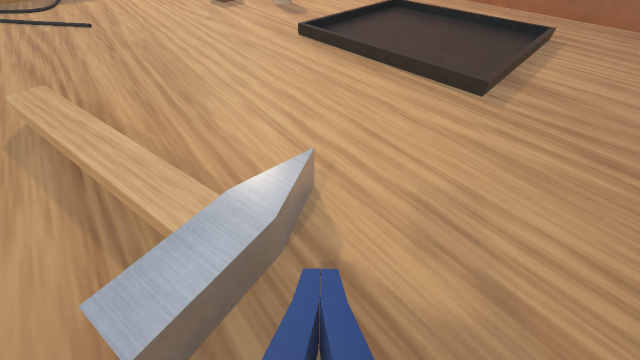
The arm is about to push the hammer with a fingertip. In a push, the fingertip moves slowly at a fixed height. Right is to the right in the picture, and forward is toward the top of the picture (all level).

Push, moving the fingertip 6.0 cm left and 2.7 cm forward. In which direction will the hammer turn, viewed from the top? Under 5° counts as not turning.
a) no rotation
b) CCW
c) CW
a

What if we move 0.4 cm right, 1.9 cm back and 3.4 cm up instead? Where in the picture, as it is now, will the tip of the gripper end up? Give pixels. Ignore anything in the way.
[334, 303]
